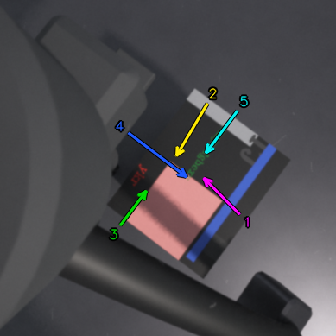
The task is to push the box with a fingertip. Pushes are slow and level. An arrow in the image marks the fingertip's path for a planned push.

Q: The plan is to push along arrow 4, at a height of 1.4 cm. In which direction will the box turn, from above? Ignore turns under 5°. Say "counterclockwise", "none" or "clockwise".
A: none
